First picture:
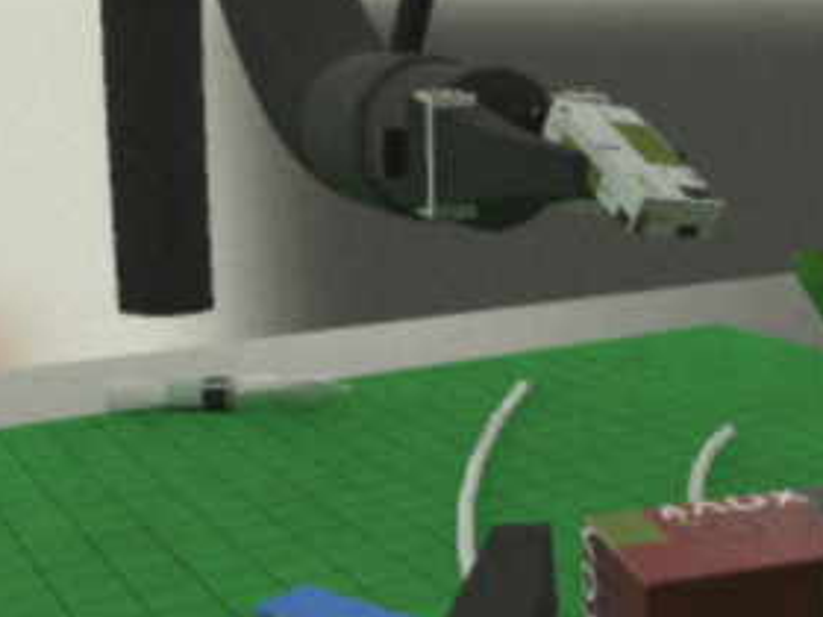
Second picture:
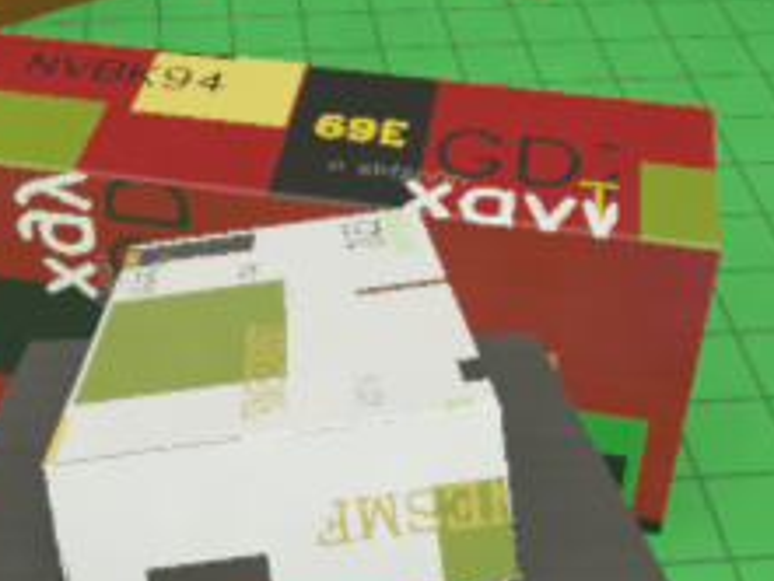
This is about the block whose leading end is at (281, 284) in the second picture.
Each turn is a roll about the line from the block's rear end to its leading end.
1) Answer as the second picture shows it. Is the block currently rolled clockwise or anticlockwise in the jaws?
Anticlockwise
